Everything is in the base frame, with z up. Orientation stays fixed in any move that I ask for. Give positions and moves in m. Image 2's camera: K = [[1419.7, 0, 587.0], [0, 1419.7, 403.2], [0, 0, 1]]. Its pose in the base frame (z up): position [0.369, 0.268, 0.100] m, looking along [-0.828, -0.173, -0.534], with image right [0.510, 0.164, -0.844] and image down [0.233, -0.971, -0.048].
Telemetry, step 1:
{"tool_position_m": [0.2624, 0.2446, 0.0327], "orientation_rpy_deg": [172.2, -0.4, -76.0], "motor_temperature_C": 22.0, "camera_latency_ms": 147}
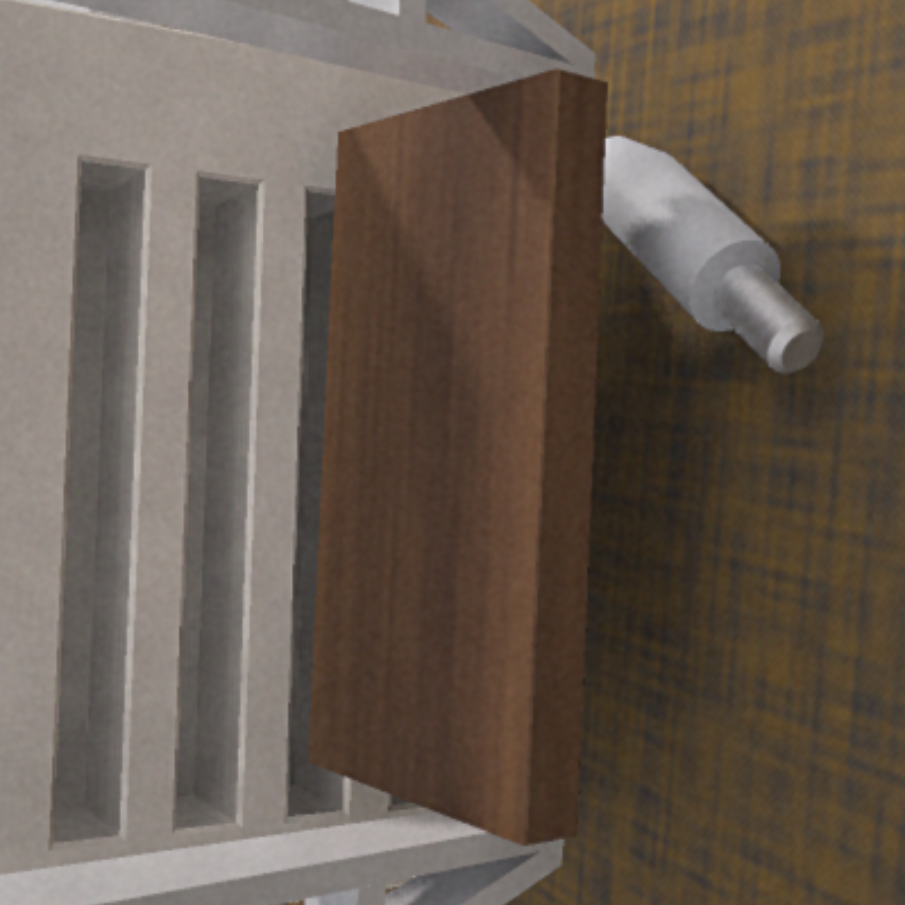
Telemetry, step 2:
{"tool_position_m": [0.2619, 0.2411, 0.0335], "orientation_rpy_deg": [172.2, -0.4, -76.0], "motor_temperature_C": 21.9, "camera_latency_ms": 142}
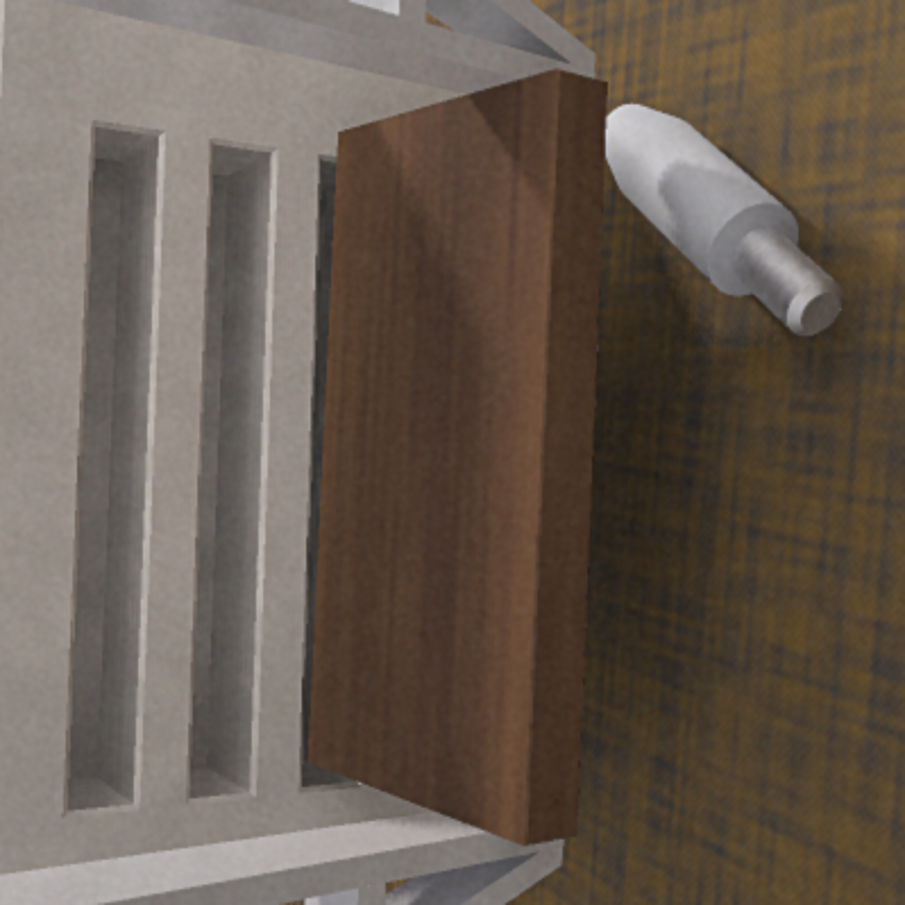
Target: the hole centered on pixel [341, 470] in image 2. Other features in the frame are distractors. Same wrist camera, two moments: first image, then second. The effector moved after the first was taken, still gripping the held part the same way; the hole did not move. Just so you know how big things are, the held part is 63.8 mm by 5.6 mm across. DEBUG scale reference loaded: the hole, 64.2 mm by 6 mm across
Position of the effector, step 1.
[0.2624, 0.2446, 0.0327]
